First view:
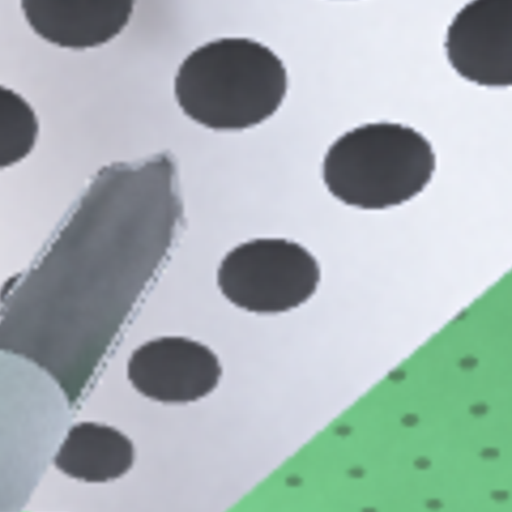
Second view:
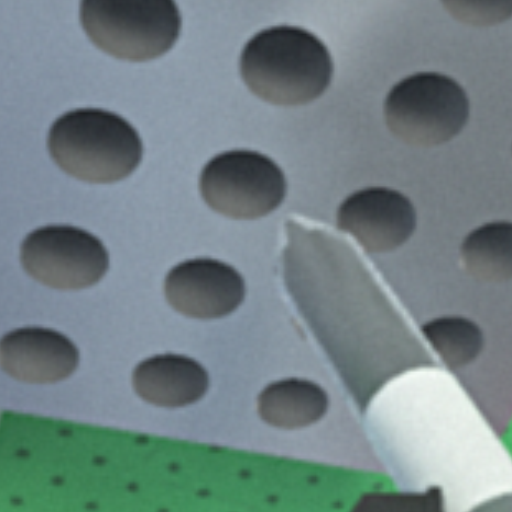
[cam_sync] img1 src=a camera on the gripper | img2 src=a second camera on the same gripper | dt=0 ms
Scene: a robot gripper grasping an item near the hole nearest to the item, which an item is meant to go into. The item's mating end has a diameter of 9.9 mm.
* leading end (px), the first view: (165, 162)
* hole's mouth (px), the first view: (230, 85)
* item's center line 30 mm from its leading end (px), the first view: (33, 365)
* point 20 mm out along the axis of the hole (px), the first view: (231, 214)
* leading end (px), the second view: (289, 223)
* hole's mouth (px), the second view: (242, 185)
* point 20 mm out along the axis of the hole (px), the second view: (243, 289)
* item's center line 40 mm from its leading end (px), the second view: (437, 448)
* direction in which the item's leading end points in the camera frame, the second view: [-0.48, -0.59, 0.65]
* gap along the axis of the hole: 11.2 mm
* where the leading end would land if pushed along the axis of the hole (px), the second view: (287, 168)
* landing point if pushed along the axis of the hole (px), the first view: (169, 94)
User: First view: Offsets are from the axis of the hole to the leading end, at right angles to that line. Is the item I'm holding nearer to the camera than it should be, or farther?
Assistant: It's farther than it should be.
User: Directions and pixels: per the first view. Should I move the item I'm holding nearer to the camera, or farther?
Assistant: I should move it nearer.
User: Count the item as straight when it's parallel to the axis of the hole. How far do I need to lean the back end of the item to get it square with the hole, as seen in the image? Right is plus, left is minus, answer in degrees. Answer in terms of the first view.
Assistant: 18°
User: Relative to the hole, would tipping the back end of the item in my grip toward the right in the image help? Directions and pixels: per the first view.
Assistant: Yes
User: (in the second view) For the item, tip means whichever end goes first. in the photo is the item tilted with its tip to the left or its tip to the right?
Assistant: left
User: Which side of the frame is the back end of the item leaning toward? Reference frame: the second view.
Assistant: Right
